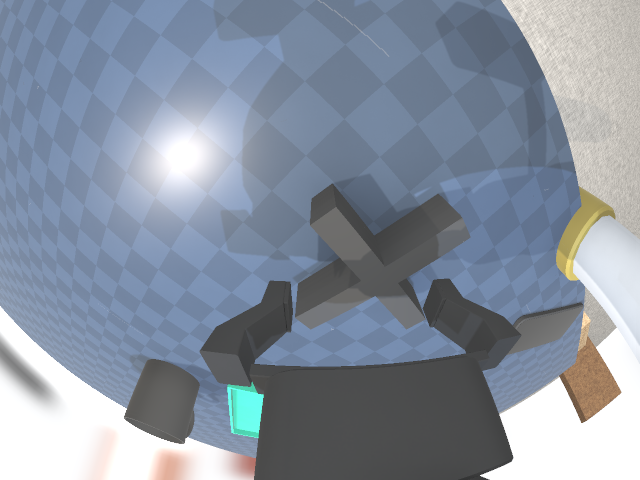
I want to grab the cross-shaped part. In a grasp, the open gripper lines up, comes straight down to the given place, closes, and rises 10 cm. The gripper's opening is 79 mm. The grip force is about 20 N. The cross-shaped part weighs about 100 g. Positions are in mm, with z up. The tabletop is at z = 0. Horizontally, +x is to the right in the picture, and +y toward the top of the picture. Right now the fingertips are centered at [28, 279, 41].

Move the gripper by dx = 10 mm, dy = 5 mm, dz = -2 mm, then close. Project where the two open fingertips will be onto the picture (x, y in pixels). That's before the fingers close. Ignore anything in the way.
[309, 288] and [443, 285]

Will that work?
No

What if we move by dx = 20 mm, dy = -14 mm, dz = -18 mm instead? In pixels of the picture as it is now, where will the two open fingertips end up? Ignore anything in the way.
[325, 292] and [439, 289]

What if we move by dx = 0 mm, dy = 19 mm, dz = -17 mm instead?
[292, 251] and [426, 251]
